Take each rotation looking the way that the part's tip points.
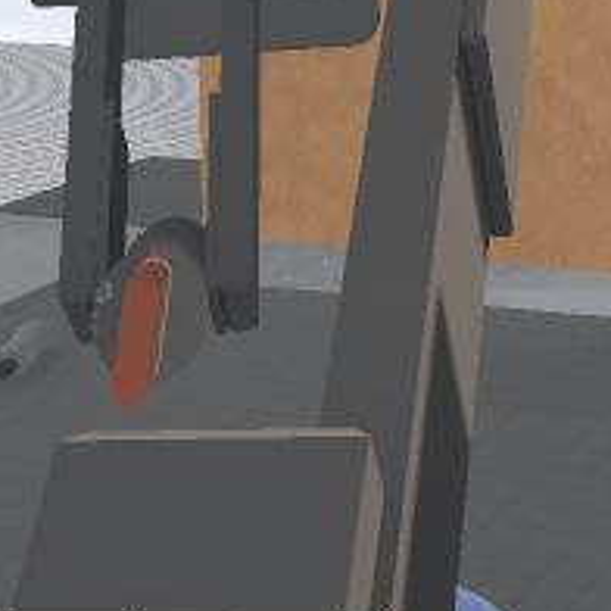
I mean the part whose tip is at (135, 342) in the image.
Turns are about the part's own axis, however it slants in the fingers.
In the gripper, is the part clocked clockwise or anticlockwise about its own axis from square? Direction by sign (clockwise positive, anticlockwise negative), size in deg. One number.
-9

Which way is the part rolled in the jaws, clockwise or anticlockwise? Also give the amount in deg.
9 degrees anticlockwise
